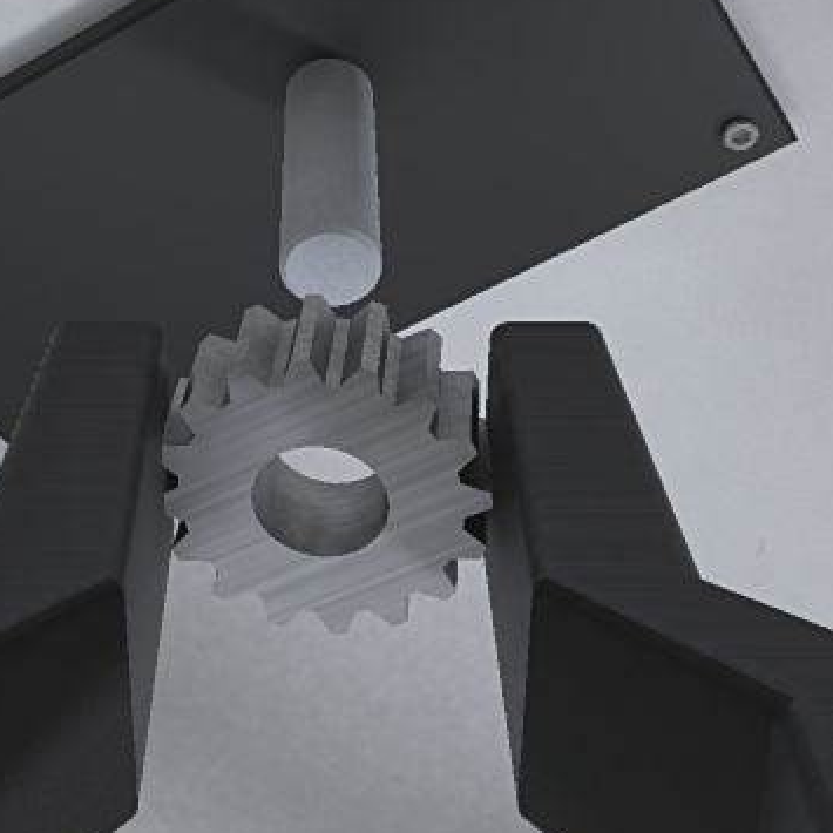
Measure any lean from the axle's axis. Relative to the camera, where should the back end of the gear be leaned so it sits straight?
Away from the camera
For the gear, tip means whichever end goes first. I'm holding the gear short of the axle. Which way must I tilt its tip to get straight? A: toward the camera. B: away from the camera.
A
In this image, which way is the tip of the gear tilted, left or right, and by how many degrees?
Right, 6.5 degrees
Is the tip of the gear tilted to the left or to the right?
The tip is tilted to the right.
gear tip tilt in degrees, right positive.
6.5
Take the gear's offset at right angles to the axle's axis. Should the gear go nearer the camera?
No
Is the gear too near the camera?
Yes
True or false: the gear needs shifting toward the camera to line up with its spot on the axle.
False
